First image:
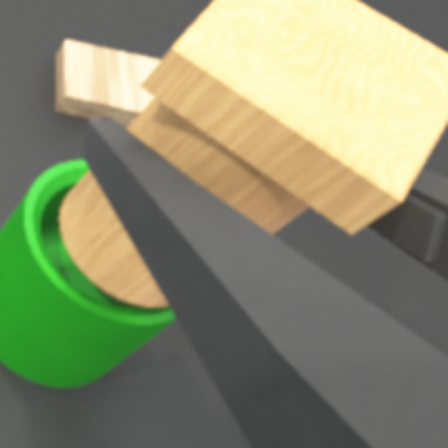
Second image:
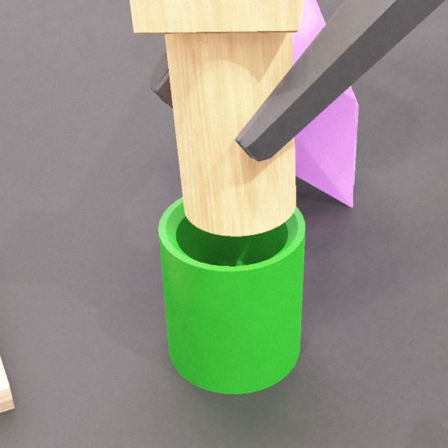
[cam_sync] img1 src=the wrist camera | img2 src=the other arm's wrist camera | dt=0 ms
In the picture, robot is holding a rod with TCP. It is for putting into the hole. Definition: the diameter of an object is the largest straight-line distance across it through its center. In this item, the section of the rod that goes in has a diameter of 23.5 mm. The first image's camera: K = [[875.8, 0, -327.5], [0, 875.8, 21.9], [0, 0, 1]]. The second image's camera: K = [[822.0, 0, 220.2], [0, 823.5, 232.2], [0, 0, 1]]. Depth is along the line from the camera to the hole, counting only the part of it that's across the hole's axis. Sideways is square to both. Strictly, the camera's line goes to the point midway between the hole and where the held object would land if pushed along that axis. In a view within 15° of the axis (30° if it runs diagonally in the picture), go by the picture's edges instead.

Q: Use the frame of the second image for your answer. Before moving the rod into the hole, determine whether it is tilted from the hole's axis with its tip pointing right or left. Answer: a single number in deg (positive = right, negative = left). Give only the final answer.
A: 3

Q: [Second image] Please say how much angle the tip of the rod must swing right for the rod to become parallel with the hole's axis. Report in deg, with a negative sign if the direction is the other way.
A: -3

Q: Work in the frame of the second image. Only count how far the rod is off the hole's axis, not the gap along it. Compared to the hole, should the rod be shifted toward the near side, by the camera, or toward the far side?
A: Toward the near side, 1.6 mm.

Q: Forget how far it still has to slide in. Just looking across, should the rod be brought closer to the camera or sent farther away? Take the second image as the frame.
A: closer

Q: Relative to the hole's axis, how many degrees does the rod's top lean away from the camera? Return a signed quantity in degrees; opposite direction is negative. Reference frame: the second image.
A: 2

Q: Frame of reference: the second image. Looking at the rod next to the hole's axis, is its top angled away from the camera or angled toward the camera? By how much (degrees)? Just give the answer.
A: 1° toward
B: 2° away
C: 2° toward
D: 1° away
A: B
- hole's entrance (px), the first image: (113, 237)
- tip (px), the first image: (129, 239)
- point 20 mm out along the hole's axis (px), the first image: (166, 182)
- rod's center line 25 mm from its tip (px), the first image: (209, 165)
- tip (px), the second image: (239, 204)
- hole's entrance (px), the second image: (231, 225)
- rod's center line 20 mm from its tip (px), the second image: (234, 118)
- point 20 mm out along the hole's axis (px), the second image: (230, 142)
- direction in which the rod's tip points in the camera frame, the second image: [0.07, 0.82, 0.56]
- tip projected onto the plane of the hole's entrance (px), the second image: (240, 220)
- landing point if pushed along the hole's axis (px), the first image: (118, 250)

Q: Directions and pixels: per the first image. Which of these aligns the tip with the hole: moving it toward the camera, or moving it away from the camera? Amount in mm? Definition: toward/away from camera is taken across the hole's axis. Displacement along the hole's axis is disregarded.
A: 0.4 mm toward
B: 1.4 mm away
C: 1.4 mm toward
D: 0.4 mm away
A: B

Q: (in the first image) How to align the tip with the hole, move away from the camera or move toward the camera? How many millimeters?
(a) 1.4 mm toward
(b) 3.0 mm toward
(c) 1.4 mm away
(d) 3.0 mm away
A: c
